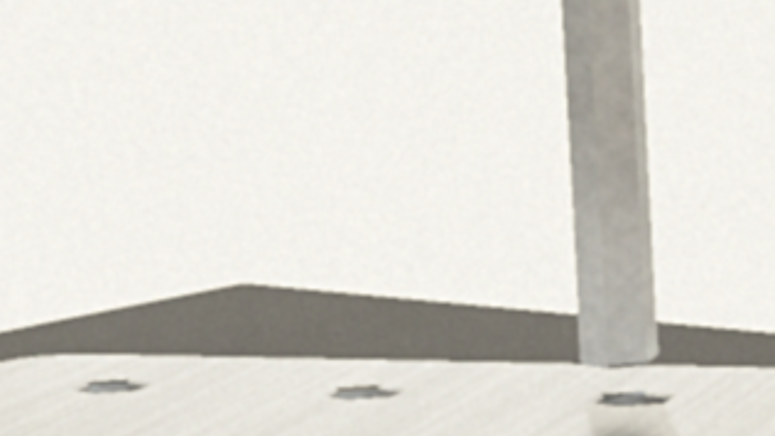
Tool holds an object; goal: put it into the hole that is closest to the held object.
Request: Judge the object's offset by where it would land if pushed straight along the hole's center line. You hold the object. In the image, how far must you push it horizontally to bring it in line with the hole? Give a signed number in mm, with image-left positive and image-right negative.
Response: -0.9 mm

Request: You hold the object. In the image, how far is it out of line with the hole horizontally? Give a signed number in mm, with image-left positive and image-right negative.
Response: +0.9 mm

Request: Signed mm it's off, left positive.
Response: 0.9 mm

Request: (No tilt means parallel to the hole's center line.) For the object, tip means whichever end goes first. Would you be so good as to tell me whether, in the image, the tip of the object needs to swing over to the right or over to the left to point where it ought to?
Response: It needs to swing 2° over to the left.
